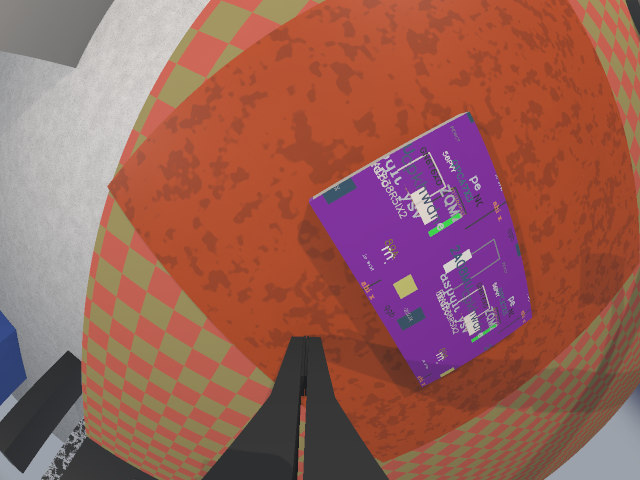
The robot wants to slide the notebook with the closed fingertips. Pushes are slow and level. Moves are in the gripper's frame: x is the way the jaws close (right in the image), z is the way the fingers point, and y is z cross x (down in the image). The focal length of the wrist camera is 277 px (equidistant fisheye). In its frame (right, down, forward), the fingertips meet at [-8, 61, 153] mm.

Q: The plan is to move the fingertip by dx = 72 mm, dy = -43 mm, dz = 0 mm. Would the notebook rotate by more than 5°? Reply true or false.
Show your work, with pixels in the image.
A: The push goes from [306, 345] to [438, 279].
In the image, it goes mostly right.
The center of mass is at [448, 270].
The push's line passes through the center of mass.
Pushing right, through the center of mass, slides it with almost no turn.
Answer: false

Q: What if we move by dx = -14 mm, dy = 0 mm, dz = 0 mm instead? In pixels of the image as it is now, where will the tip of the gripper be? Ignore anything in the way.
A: [282, 344]
